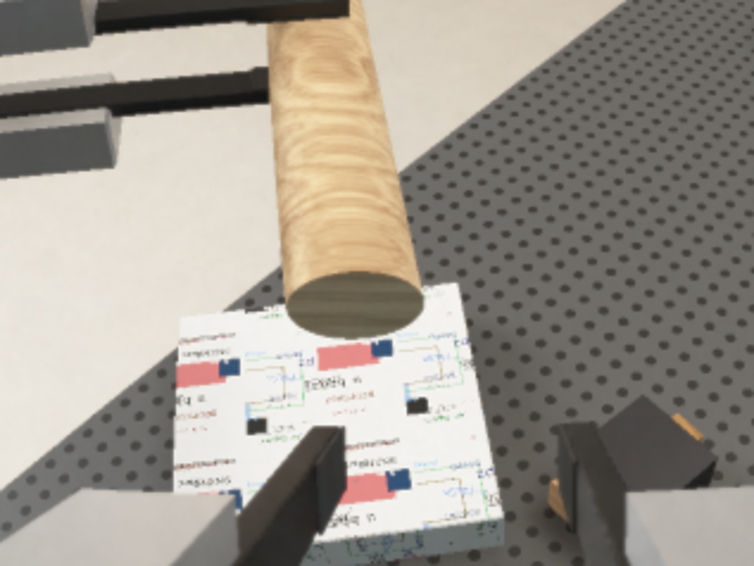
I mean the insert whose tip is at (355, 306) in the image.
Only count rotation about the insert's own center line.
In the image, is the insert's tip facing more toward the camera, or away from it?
Toward
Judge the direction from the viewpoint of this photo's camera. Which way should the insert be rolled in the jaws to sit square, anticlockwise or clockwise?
Anticlockwise
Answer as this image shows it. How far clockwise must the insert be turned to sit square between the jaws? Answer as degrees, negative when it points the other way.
-10.4
